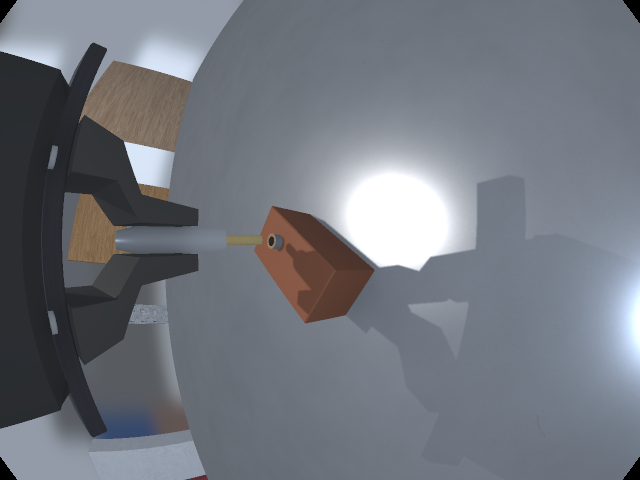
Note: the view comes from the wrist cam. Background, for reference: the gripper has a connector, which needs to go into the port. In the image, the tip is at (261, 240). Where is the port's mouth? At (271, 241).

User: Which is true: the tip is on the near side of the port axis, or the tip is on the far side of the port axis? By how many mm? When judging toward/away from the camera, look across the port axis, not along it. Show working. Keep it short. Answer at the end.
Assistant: Tip at (261, 240), port at (271, 241)
Gap along the axis ≈ 7.0 mm
Pushed straight in, it lands at (275, 241)
Its miss has a component of 3.7 px to the near side
Scale that way ≈ 1.23 px/mm
Offset = 3.7 / 1.23 = 3.0 mm
=> 3.0 mm to the near side
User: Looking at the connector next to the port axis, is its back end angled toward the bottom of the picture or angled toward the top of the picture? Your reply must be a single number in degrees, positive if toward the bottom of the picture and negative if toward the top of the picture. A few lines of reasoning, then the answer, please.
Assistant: Tip at (261, 240)
50 mm back along its center line: (139, 240)
If it were straight, that would be at (140, 226)
The difference has a component of 14.0 px toward the bottom of the picture
At about 3.0 px/mm, that's 14.0 / 3.0 = 4.7 mm
Its back end leans asin(4.7 / 50) = 5° that way, so its tip points toward the top of the picture
=> 5
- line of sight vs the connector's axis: 59°
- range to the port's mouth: 10.9 cm
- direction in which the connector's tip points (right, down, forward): [0.71, 0.00, 0.70]
